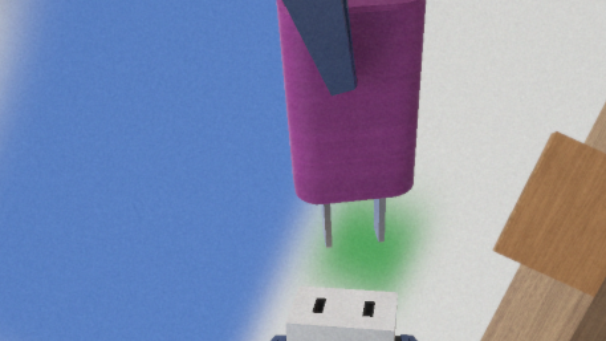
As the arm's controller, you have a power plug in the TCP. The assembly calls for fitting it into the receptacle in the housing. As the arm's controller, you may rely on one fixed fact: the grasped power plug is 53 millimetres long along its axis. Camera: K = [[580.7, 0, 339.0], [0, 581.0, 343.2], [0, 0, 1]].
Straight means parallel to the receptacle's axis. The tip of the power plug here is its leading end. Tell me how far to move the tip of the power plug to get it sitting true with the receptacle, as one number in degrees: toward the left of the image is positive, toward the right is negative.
2°
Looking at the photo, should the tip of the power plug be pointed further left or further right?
It should be pointed further left.
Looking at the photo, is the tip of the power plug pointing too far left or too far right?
It's pointing too far right.
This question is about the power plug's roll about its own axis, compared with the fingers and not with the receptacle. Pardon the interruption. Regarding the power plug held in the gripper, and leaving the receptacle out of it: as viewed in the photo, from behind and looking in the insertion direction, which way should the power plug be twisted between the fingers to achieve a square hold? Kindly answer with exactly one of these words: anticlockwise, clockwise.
clockwise
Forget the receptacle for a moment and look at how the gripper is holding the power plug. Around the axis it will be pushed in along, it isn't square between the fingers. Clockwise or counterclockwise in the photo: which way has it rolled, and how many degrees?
counterclockwise, 15 degrees
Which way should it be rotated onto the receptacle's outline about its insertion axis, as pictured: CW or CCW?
CW
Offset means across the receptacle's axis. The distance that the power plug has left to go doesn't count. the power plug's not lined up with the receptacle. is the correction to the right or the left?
to the left
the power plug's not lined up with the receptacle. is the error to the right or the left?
to the right
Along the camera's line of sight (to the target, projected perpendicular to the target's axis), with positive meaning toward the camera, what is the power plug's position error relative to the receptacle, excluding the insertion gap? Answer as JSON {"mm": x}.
{"mm": -4}
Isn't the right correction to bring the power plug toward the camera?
Yes
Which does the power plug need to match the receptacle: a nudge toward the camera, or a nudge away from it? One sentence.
It needs a nudge toward the camera.
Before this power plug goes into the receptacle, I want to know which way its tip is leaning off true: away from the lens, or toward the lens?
Away from the lens
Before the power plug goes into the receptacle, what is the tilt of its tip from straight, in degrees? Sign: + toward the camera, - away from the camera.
-11°
